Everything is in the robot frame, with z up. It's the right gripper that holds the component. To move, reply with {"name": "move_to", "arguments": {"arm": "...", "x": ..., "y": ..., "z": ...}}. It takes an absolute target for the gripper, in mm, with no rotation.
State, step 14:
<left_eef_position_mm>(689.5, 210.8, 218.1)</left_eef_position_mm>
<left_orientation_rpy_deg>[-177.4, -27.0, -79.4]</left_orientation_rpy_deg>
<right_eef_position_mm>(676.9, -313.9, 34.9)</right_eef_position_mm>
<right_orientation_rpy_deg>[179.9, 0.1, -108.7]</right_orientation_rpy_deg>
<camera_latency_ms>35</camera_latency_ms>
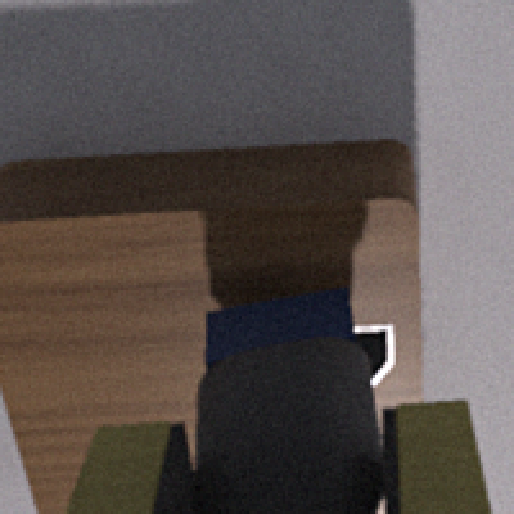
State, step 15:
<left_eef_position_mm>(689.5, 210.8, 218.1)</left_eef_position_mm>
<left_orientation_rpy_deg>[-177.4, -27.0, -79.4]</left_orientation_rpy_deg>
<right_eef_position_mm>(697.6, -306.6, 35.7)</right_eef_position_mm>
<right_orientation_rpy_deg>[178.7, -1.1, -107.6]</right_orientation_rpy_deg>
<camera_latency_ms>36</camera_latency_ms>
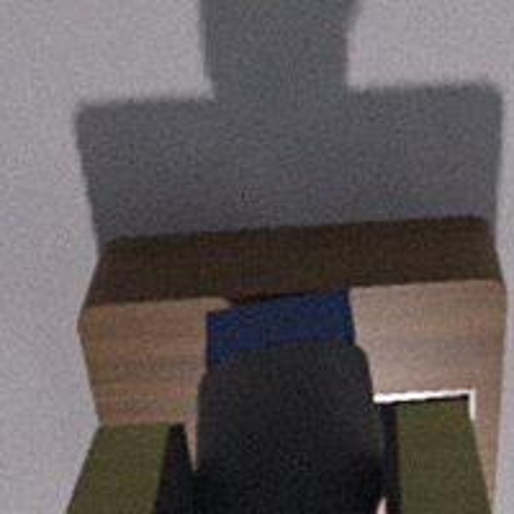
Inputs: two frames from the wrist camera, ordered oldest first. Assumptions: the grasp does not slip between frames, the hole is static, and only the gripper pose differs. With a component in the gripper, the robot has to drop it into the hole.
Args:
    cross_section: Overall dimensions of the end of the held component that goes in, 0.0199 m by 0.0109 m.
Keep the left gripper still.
{"name": "move_to", "arguments": {"arm": "left", "x": 689.5, "y": 210.8, "z": 218.1}}
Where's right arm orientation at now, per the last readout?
[178.7, -1.1, -107.6]
